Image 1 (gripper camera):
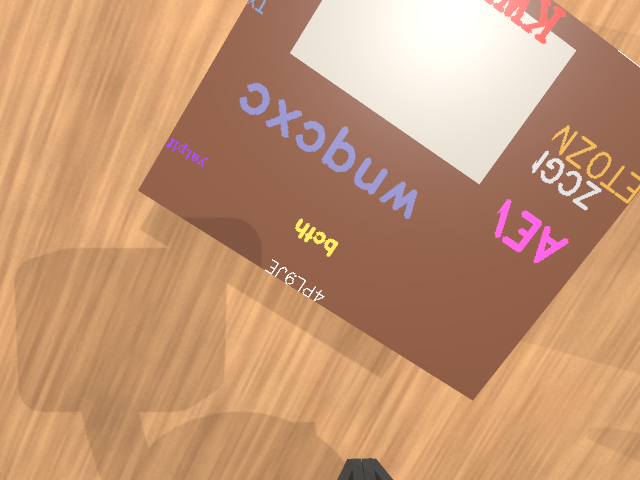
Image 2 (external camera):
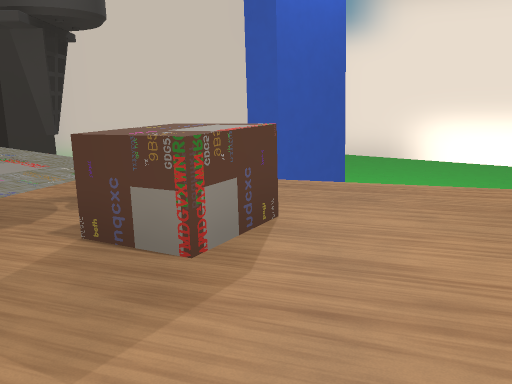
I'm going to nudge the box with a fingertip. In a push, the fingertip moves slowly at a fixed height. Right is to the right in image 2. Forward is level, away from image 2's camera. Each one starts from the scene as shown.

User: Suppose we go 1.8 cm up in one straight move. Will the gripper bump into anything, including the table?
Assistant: No

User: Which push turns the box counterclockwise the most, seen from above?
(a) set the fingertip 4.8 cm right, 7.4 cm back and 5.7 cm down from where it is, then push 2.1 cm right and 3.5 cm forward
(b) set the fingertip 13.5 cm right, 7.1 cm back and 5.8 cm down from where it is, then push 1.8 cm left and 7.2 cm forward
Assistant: (b)

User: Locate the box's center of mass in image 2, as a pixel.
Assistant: (183, 178)

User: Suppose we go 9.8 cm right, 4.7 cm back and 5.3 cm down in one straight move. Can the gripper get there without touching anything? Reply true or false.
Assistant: false
